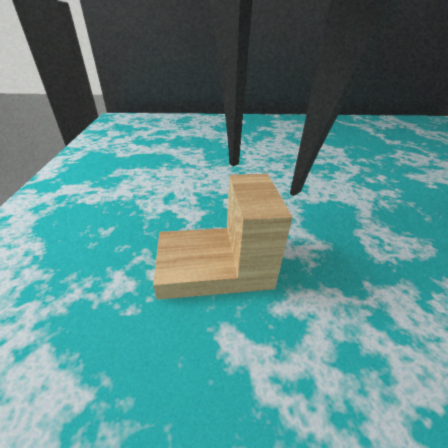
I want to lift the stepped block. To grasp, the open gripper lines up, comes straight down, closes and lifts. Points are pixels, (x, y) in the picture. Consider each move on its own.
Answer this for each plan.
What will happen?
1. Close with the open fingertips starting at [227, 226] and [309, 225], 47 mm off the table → It's held firmly, and lifts cleanly.
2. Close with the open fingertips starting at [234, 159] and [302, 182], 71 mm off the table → The fingers miss it, and close on air.
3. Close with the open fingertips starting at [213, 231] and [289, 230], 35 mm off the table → It's held firmly, and lifts cleanly.
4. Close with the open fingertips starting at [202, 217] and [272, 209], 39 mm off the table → It's held firmly, and lifts cleanly.
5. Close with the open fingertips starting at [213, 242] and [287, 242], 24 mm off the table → It's held firmly, and lifts cleanly.
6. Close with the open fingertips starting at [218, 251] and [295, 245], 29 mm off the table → It's held firmly, and lifts cleanly.
